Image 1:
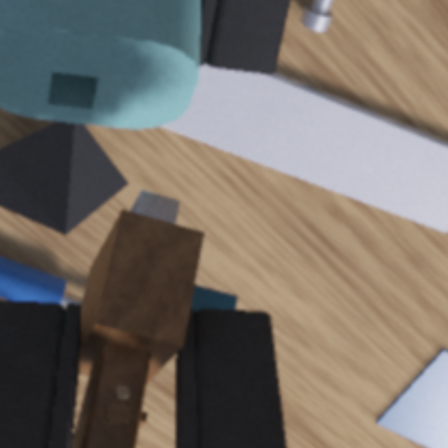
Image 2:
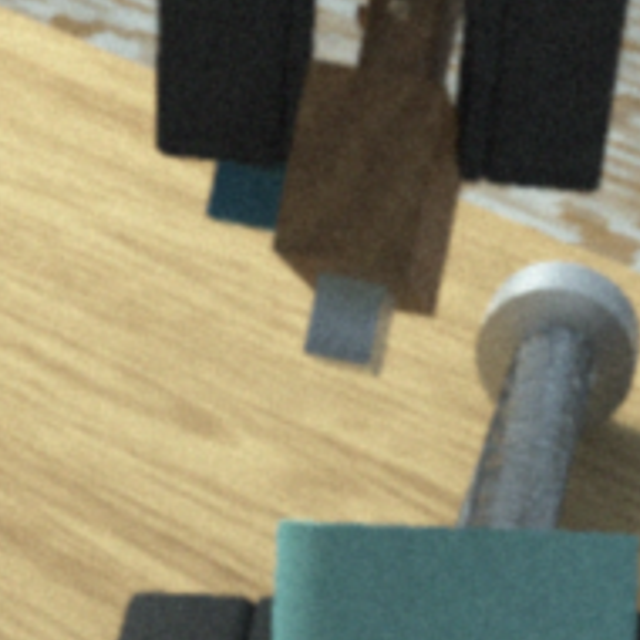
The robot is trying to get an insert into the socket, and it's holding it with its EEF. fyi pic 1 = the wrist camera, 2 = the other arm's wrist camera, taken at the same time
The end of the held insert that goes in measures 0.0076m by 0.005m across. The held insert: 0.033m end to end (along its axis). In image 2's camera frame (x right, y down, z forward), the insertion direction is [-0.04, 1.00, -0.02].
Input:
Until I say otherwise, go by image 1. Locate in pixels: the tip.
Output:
(153, 206)
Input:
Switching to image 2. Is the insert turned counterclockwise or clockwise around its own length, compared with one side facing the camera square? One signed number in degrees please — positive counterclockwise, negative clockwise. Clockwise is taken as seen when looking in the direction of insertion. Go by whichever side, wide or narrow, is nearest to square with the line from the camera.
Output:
-9
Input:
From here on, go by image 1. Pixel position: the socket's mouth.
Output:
(72, 91)
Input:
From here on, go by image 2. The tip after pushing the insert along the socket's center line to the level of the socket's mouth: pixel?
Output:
(335, 526)
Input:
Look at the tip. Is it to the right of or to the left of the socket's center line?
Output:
Left
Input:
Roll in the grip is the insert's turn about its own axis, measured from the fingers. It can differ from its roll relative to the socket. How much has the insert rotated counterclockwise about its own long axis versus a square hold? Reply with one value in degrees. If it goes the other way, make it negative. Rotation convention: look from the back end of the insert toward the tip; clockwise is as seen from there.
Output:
-11
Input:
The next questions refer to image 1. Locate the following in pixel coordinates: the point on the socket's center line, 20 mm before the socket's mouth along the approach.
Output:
(62, 241)
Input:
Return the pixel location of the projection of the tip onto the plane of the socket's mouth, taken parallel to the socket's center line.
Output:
(157, 118)
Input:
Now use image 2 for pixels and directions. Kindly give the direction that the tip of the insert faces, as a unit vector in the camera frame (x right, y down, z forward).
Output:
[-0.19, 0.98, -0.03]
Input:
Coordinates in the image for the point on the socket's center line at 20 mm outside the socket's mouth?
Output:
(493, 265)
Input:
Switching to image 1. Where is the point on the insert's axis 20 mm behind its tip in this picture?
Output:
(121, 356)
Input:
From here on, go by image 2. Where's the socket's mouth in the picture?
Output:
(482, 531)
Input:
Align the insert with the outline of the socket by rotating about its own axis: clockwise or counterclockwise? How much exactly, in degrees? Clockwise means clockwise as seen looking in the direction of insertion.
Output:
5 deg counterclockwise
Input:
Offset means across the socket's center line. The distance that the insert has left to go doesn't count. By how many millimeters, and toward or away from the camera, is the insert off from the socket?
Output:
4.7 mm away from the camera.
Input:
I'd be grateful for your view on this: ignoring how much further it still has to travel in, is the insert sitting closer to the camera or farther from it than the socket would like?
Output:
farther
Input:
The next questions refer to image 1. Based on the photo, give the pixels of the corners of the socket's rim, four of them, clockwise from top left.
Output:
(52, 71), (99, 77), (92, 109), (47, 104)
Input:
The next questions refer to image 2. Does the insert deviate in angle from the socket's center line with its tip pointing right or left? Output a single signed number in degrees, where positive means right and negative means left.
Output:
-9
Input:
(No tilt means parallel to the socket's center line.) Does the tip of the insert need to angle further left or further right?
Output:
Further right
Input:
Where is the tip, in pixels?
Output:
(342, 365)
